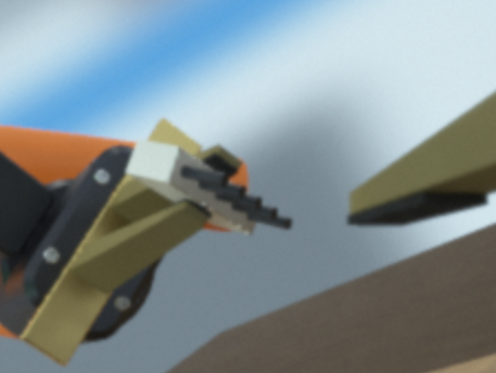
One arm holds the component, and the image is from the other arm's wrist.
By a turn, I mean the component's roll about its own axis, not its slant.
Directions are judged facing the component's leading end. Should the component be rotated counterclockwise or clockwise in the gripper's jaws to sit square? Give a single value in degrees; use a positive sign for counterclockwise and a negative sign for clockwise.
-15.8
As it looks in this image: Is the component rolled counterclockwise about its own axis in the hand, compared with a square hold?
yes
